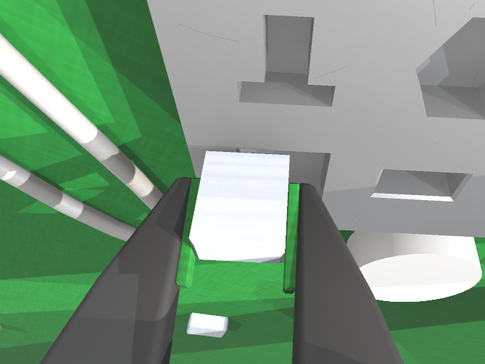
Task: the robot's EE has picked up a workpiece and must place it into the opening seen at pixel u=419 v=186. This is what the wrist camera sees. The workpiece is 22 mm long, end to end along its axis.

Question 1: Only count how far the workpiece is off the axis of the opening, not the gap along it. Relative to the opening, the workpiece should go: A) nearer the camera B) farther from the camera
B
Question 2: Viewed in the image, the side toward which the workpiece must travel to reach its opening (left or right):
Right
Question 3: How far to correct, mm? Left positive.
-37.7 mm
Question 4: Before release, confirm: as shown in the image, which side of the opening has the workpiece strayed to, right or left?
Left
